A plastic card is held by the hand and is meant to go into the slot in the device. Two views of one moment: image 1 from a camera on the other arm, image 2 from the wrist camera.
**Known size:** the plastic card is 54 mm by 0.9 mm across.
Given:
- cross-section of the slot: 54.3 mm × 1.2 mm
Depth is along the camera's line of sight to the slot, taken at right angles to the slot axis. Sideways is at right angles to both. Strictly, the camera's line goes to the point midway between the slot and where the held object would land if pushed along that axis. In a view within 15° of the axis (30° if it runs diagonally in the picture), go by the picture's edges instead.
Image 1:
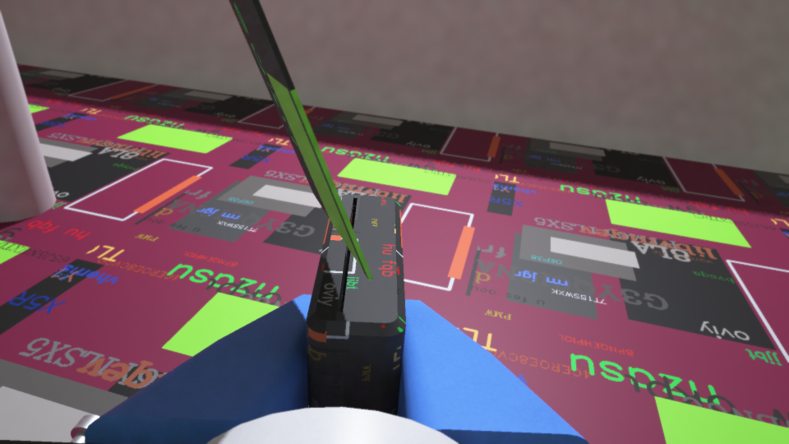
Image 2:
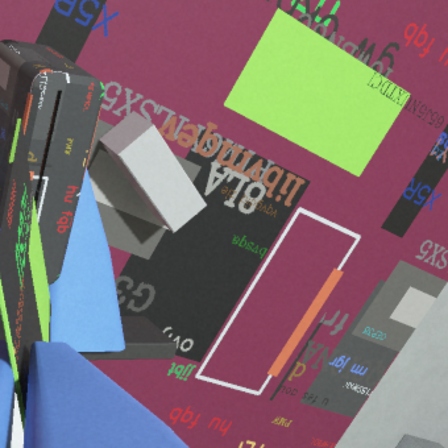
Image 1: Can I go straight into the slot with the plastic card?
Not yet. Tilt the plastic card's tail end 21 degrees right, pivoting on its tip. Roll it 20 degrees clockwise, as seen from its tail end. Move the plastic card 2.9 mm right and 5.5 mm farther from the camera. Then push it straight in.

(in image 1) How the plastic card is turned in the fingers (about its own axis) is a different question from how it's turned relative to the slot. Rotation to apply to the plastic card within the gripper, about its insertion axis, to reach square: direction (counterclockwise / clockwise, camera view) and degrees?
clockwise, 10°

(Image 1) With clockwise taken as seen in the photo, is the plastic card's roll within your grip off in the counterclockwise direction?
Yes

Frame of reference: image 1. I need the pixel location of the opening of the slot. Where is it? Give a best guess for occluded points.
[349, 244]

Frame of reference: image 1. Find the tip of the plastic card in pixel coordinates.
[337, 228]

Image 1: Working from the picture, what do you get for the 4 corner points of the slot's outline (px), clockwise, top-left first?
[353, 199], [357, 199], [343, 308], [337, 308]

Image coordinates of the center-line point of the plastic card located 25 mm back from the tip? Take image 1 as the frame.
[296, 131]

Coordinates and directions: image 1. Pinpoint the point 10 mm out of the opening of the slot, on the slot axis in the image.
[350, 209]

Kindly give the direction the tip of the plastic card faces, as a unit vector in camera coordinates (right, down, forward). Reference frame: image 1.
[0.30, 0.84, 0.46]

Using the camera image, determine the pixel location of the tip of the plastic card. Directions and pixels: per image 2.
[35, 216]

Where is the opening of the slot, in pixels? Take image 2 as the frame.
[38, 186]

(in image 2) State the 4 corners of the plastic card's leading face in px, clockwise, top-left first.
[18, 123], [22, 123], [50, 300], [47, 301]

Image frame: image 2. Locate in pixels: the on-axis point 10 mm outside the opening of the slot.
[51, 200]

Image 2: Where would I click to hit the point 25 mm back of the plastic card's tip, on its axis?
[32, 254]

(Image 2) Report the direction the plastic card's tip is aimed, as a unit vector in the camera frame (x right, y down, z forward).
[-0.01, -0.39, 0.92]

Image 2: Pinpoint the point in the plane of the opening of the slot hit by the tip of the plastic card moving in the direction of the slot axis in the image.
[26, 204]

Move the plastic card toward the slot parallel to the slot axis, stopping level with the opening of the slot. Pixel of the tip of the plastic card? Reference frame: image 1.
[337, 255]

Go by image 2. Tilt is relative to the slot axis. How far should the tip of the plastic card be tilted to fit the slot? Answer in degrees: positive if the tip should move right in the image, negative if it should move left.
-14°

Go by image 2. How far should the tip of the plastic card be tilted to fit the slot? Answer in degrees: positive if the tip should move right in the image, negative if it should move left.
-14°
